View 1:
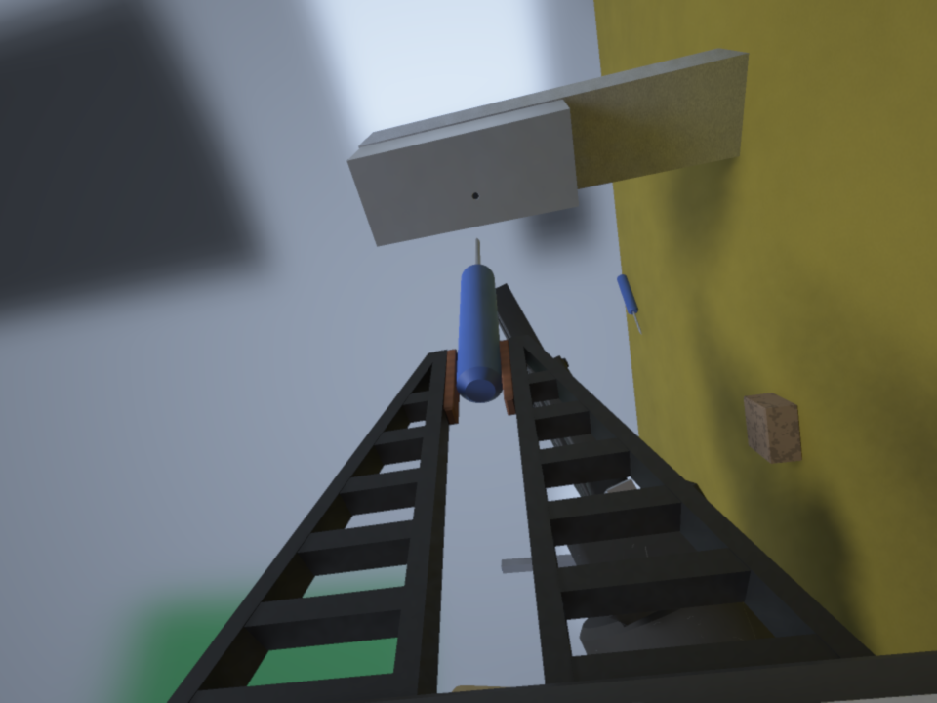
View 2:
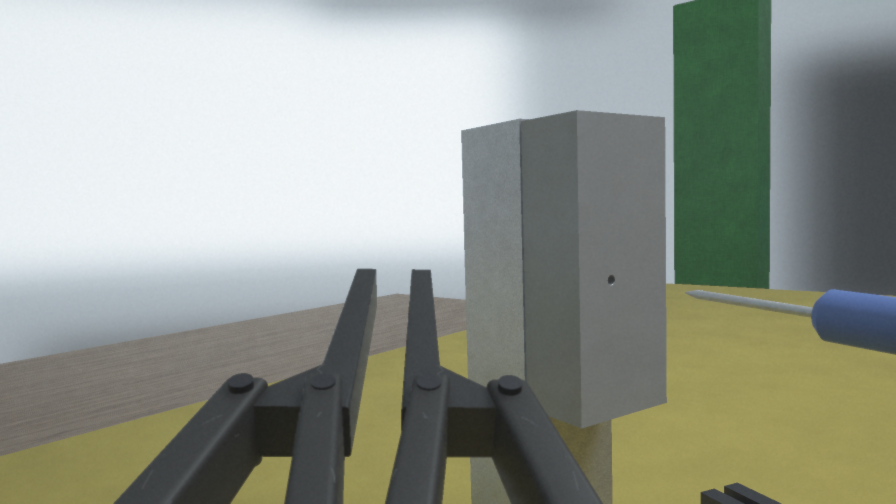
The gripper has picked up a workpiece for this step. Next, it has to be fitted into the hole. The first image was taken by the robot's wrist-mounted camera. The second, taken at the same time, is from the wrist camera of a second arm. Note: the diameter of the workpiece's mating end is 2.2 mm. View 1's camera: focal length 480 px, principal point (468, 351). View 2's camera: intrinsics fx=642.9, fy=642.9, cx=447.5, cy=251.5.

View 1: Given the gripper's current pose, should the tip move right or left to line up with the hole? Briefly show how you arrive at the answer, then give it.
Tip at (476, 238), hole at (475, 196)
Gap along the axis ≈ 30.2 mm
Pushed straight in, it lands at (479, 211)
Its miss has a component of 5.0 px right
Scale that way ≈ 2.35 px/mm
Offset = 5.0 / 2.35 = 2.1 mm
Answer: left
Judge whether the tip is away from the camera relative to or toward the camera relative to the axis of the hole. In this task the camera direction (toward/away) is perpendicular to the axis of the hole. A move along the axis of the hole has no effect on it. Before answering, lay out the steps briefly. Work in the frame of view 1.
View 1: tip at (476, 238), hole at (475, 196)
View 2: tip at (685, 292), hole at (611, 280)
Let g be the gap along the axis, d the offset away from view 1's camera, and s the offset to the right in view 1
s ≈ 2.1 mm
In view 1 it looks 15.0 mm out along the axis: 0.3 g + 0.95 d - 0.02 s = 15.0
In view 2 it looks 18.2 mm out along the axis: 0.75 g - 0.66 d - 0.1 s = 18.2
Solving: g = 30.1 mm, d = 6.3 mm
Answer: away
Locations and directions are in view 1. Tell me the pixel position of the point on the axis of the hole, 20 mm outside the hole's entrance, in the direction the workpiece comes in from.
(473, 212)
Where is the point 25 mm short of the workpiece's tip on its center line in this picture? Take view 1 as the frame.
(477, 266)
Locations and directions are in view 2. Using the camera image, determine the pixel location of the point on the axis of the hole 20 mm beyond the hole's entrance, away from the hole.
(668, 286)
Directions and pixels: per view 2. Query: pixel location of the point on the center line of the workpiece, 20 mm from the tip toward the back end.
(761, 304)
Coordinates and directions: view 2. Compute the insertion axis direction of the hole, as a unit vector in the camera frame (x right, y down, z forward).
[-0.56, -0.04, 0.83]
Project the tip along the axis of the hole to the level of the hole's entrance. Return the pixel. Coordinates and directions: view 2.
(595, 282)
